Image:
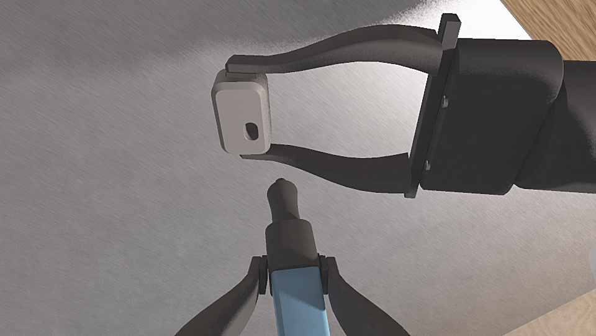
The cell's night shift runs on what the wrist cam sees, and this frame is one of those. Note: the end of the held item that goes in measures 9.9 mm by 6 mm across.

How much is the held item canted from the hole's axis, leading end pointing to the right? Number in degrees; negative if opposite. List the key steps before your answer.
Leading end at (280, 184)
50 mm back along its center line: (292, 267)
If it were straight, that would be at (277, 267)
The difference has a component of 15.6 px to the right
At about 2.39 px/mm, that's 15.6 / 2.39 = 6.5 mm
Its rear end leans asin(6.5 / 50) = 7° that way, so its leading end points to the left
Answer: -7
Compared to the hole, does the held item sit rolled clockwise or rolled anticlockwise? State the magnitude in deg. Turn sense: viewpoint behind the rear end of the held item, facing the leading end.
Clockwise, 2 degrees
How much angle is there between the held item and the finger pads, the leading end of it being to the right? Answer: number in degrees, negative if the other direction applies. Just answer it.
-8
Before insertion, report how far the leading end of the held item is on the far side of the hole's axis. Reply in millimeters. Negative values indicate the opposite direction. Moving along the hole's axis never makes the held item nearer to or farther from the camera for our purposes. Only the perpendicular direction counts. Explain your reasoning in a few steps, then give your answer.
Leading end at (280, 184), hole at (251, 131)
Gap along the axis ≈ 4.5 mm
Pushed straight in, it lands at (281, 178)
Its miss has a component of 43.7 px further from the camera
Scale that way ≈ 1.55 px/mm
Offset = 43.7 / 1.55 = 28.2 mm
Answer: 28.2
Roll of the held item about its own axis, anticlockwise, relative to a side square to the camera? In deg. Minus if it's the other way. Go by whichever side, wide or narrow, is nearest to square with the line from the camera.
-5
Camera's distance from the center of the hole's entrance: 17.8 cm
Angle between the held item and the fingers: 34 degrees
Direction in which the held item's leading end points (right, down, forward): [-0.13, -0.66, 0.74]
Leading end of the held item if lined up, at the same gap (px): (250, 137)
